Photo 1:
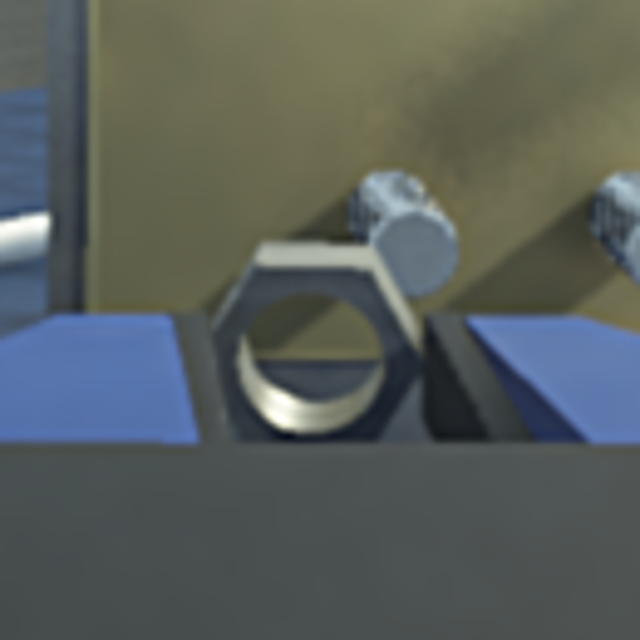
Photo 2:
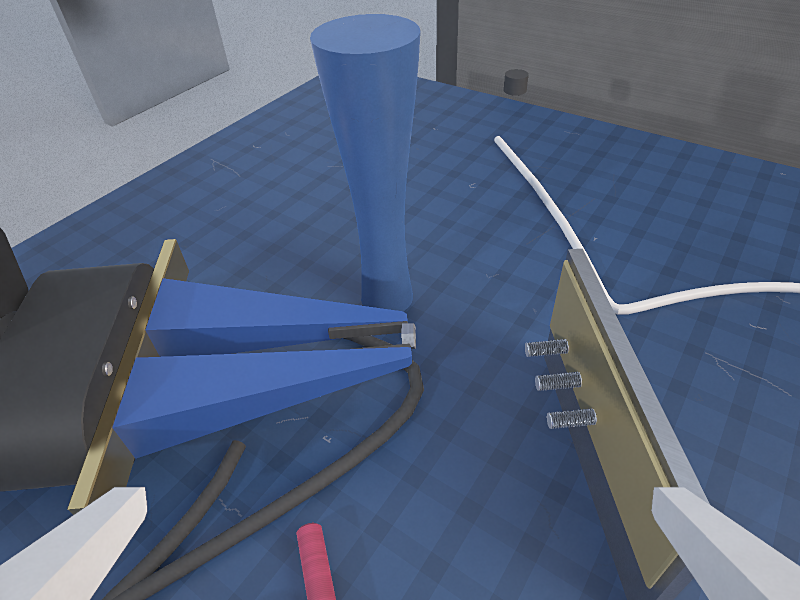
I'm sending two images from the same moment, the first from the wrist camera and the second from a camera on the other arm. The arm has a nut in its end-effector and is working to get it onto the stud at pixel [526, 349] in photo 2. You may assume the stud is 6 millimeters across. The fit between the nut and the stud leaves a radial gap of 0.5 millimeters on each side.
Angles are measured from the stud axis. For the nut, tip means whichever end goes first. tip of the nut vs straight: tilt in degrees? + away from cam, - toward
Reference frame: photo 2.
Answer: -6.4°

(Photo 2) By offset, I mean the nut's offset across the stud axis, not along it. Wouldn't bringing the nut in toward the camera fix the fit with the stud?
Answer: Yes

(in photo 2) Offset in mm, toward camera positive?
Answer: -4 mm

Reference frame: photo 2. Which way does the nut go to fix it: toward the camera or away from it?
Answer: Toward the camera, 4 mm.

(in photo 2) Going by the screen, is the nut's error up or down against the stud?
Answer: The error is up on the screen.
